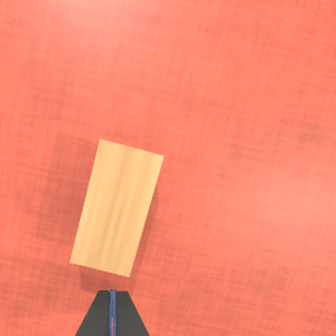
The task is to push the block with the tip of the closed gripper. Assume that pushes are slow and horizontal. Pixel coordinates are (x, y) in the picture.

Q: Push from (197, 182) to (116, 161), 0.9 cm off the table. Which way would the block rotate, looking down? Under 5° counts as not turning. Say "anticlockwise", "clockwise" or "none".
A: anticlockwise

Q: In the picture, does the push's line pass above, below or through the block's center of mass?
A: Above it

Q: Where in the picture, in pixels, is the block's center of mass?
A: (115, 206)

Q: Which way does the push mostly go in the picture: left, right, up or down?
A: left
